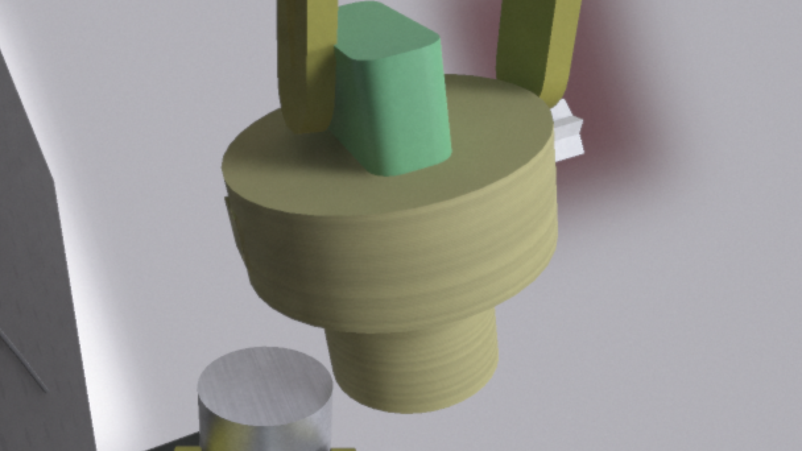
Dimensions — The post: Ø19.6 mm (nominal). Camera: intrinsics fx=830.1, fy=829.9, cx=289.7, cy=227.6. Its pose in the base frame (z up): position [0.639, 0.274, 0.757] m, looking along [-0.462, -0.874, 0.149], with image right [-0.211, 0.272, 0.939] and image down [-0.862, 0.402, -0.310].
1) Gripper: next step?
Swing the gripped part's rear end 10.7° right and 5.3° to the far side, pivoting on its leading end. Move the gripped part 21.3 mm left and 2.7 mm to the near side. Then guide it straight on.

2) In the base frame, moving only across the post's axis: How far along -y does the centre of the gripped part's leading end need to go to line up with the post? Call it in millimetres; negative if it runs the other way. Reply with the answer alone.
4.8

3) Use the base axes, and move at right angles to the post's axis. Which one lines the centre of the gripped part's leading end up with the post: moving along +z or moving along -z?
-z

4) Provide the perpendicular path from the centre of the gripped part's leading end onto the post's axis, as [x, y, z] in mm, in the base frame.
[4.7, -4.8, -20.4]

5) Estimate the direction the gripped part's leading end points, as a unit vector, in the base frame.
[-1.00, -0.02, -0.02]

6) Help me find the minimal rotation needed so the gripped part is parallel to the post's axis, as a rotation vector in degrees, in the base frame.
[0, -12, -1]

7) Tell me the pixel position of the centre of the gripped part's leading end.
[414, 358]

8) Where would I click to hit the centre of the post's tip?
[265, 383]

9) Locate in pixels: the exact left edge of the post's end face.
[198, 379]

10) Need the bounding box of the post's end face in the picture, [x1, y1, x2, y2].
[197, 346, 332, 425]

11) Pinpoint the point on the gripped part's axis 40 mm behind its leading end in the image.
[376, 99]

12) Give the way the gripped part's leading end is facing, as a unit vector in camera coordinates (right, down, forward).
[0.19, 0.86, 0.48]

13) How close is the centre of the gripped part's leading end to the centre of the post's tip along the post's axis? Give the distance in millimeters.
3.8 mm

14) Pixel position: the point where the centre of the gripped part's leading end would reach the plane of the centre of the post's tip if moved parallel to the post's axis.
[412, 379]

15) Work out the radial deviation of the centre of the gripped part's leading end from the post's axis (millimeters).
21.5 mm
